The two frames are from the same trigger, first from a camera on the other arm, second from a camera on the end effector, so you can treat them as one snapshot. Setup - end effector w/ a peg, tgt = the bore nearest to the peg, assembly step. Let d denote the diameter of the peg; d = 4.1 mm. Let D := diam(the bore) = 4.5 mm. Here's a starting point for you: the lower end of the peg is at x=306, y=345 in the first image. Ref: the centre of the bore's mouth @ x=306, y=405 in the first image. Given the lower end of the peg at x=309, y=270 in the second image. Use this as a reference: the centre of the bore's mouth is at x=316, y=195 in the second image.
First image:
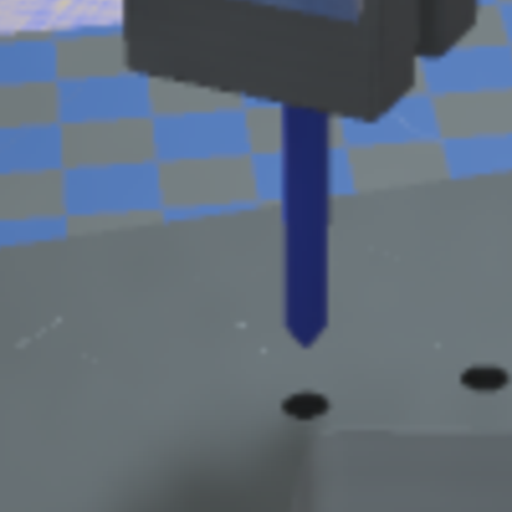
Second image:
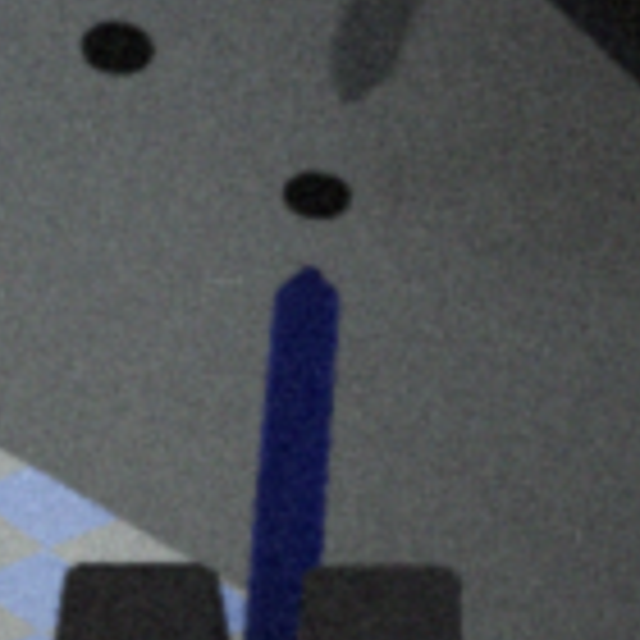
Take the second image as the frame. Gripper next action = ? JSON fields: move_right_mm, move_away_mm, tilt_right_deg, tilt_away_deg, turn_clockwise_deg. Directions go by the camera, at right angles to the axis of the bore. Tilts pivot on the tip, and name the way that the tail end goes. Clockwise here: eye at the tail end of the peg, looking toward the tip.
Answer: {"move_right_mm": 0.0, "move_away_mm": 0.0, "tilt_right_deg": 0, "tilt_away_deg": 0, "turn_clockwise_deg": 0}
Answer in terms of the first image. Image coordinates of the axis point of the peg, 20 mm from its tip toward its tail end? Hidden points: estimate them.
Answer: x=305, y=149
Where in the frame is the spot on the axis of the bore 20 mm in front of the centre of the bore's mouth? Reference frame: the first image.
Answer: x=306, y=215
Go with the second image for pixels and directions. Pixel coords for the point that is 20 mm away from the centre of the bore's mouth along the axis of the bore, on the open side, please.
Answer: x=294, y=442
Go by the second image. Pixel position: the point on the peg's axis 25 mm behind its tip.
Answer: x=282, y=609
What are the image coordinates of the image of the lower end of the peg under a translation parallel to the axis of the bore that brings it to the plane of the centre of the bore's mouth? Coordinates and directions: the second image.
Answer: x=316, y=195
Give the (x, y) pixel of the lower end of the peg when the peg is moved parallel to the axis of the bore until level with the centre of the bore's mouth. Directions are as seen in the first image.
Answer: x=306, y=405
